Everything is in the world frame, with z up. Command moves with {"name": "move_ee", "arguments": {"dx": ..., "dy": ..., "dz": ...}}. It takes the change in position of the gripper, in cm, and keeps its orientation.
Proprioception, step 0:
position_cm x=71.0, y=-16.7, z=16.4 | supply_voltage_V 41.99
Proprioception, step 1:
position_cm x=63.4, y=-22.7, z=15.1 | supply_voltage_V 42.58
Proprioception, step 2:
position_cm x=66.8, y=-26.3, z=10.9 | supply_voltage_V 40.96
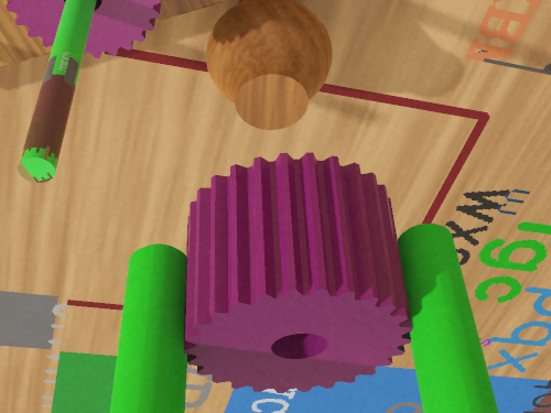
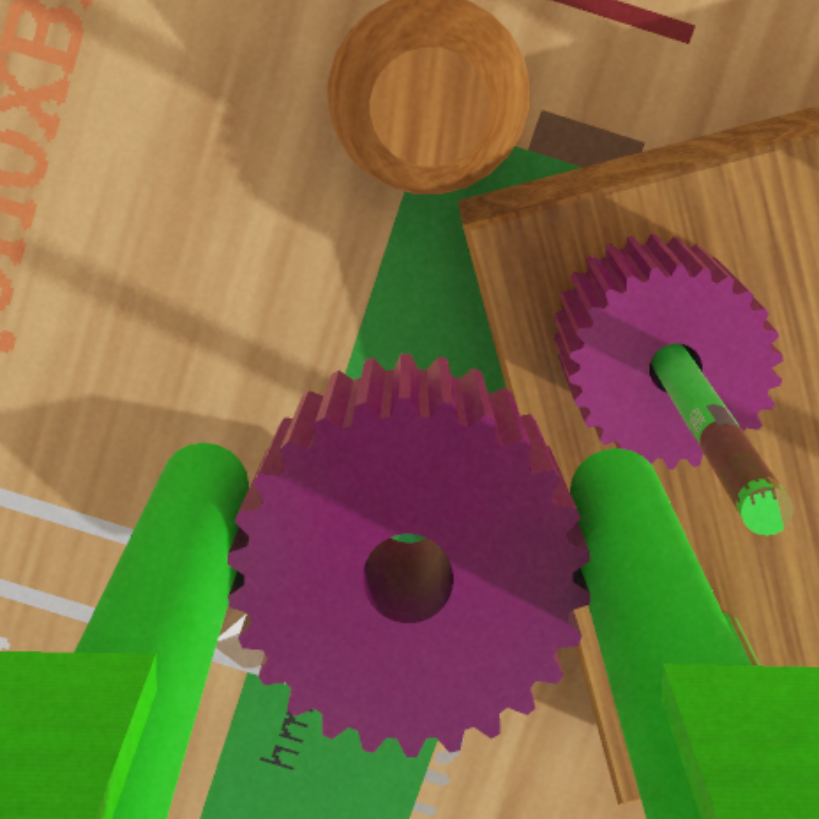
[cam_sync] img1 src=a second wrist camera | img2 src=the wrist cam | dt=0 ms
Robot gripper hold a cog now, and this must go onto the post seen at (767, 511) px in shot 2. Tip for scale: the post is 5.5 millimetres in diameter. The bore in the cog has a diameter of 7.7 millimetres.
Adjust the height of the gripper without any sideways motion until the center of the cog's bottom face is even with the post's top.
{"name": "move_ee", "arguments": {"dx": 0.0, "dy": 0.0, "dz": -0.9}}

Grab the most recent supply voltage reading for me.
40.96 V
